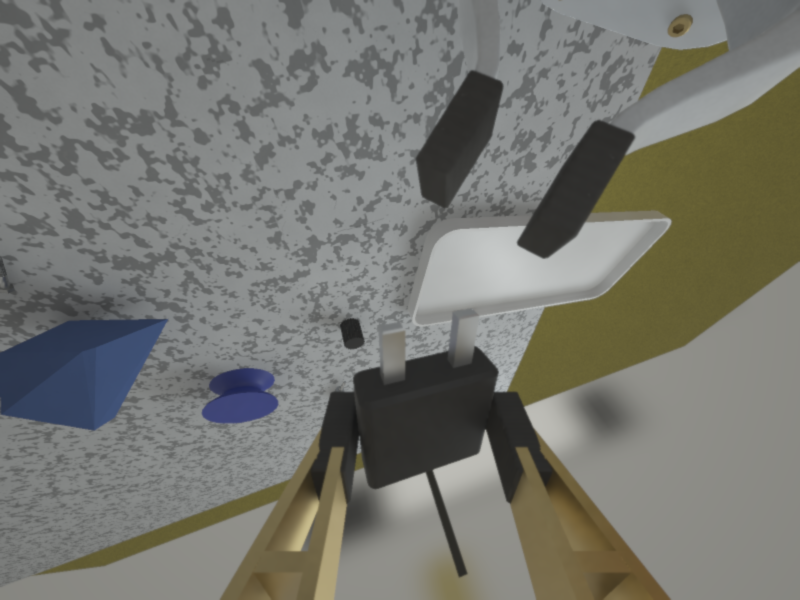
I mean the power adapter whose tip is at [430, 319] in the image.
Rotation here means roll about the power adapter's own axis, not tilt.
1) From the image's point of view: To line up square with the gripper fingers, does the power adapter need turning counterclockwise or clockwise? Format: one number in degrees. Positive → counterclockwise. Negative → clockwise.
-18.2
